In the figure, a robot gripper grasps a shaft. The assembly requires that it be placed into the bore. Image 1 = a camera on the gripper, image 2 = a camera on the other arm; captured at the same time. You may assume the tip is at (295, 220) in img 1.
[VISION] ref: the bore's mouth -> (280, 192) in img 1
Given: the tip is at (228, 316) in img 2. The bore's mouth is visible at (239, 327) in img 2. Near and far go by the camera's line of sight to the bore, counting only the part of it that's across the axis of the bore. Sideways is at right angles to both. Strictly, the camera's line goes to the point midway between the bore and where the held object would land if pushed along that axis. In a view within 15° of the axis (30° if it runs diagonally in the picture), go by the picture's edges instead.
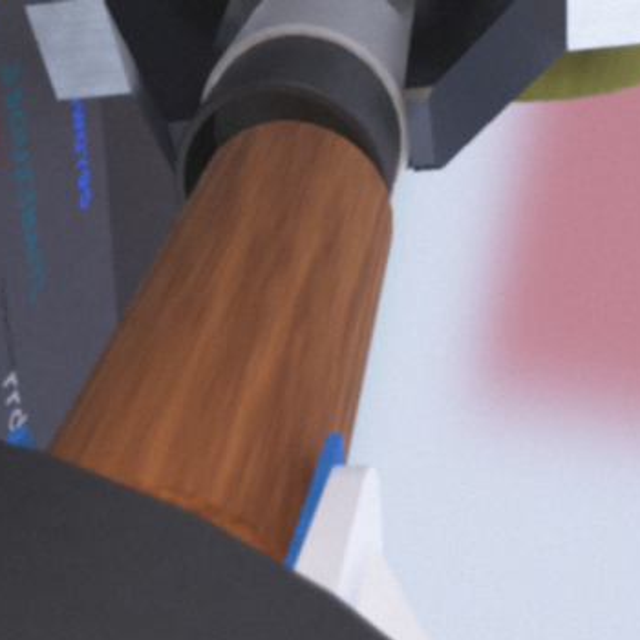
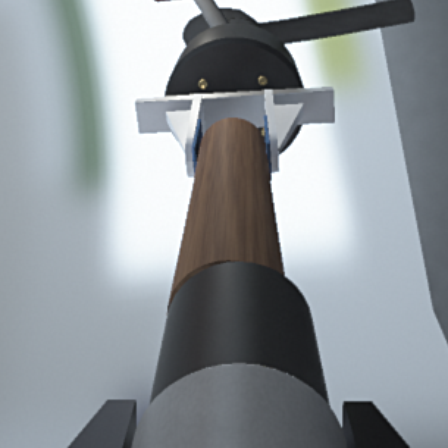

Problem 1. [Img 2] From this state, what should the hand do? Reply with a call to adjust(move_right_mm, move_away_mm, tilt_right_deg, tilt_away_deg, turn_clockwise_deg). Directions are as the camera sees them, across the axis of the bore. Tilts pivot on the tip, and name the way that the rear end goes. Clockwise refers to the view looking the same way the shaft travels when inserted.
adjust(2.7, -2.7, 0, 0, 0)
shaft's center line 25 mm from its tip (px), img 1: (267, 294)
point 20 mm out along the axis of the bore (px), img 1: (257, 245)
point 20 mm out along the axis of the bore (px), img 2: (239, 263)
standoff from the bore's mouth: 5 mm
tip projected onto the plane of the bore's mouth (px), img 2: (228, 336)
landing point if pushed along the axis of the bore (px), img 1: (300, 206)

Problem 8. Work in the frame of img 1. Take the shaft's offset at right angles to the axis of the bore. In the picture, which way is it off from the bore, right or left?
right
